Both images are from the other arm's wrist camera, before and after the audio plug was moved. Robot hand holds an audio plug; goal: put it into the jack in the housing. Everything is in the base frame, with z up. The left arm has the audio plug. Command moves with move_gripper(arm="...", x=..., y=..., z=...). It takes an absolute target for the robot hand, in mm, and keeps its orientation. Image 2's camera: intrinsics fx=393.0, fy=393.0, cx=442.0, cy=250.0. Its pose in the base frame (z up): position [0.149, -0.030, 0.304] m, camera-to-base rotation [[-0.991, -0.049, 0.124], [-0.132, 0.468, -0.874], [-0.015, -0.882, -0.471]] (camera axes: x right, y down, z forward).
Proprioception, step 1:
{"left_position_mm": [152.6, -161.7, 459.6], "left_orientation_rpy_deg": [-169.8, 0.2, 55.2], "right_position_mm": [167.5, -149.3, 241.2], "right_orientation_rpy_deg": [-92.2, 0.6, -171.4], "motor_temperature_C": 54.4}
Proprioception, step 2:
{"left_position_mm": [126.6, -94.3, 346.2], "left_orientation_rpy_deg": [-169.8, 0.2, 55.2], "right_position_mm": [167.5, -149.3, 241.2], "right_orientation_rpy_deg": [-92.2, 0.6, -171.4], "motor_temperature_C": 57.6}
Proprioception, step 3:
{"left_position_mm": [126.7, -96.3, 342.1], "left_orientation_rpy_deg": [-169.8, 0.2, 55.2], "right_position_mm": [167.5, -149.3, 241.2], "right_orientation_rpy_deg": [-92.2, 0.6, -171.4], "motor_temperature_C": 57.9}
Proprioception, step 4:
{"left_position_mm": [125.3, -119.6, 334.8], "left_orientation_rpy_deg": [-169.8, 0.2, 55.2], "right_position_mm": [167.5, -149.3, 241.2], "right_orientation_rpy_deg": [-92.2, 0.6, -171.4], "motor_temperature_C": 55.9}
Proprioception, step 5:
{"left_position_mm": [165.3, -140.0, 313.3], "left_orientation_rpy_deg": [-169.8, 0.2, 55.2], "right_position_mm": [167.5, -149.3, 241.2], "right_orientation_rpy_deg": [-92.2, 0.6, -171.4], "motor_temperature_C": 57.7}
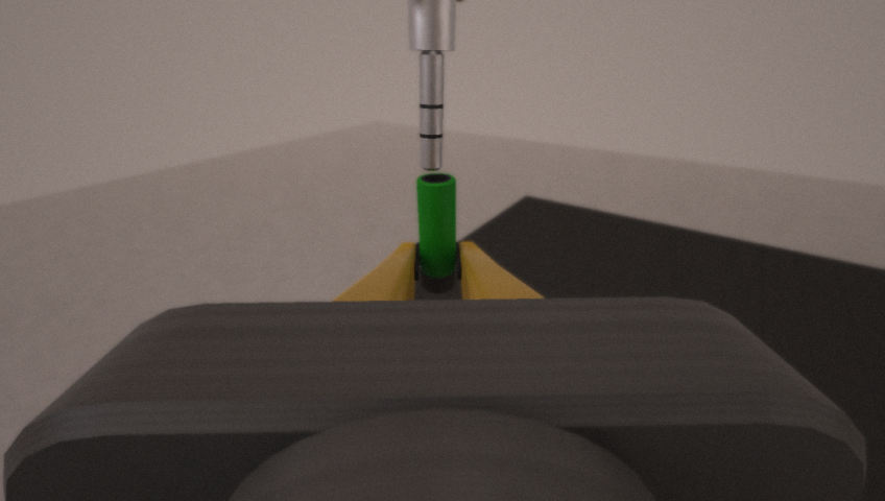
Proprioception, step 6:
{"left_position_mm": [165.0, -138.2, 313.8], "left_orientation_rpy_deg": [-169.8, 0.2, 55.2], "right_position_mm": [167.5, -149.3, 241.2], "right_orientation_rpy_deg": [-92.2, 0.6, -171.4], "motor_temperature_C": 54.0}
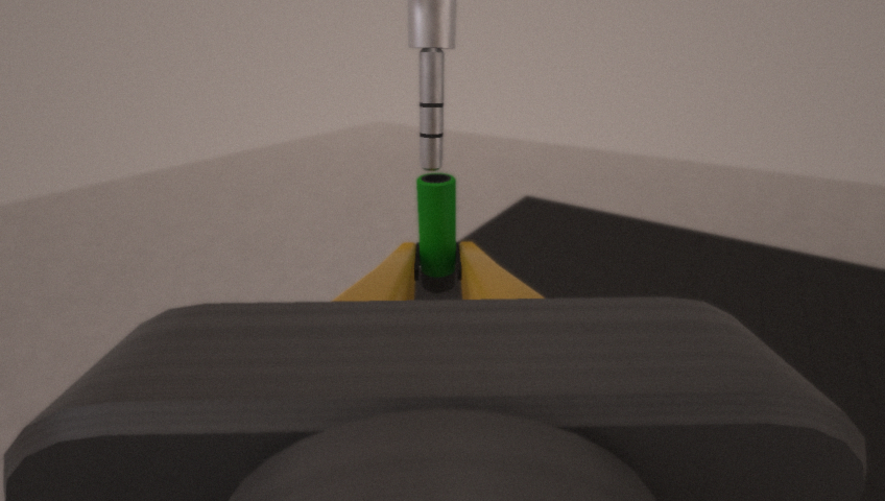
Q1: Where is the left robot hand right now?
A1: [165.0, -138.2, 313.8]

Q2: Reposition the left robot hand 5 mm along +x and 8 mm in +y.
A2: move_gripper(arm="left", x=170.0, y=-130.2, z=313.8)
